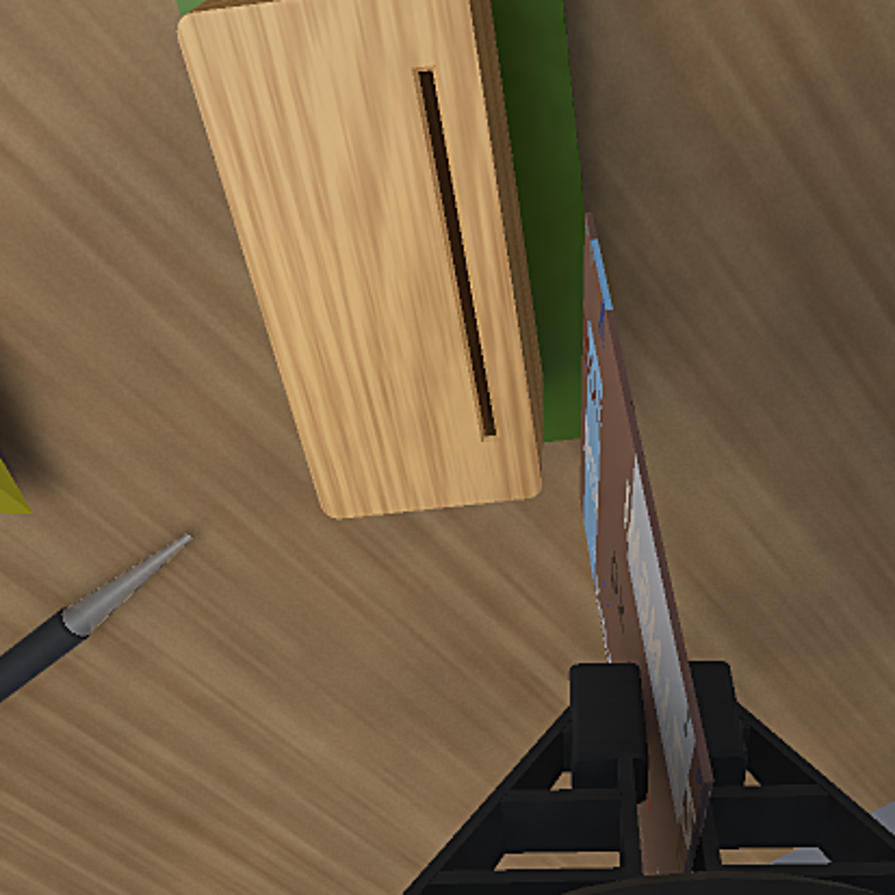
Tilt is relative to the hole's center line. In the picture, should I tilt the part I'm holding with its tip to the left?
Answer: No

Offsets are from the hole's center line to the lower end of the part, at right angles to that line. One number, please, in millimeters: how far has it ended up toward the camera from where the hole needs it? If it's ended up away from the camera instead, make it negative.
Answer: -10.5 mm

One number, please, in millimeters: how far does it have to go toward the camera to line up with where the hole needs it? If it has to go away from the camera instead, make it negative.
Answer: +10.5 mm

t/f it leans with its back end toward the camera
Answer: false

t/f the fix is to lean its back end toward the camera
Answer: true

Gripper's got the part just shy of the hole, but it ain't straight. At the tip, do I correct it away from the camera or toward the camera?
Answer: Away

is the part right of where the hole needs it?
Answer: yes

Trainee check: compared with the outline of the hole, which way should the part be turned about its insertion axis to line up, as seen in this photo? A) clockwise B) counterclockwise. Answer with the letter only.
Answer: B

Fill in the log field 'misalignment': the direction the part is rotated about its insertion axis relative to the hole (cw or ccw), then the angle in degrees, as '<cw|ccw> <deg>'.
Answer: cw 6
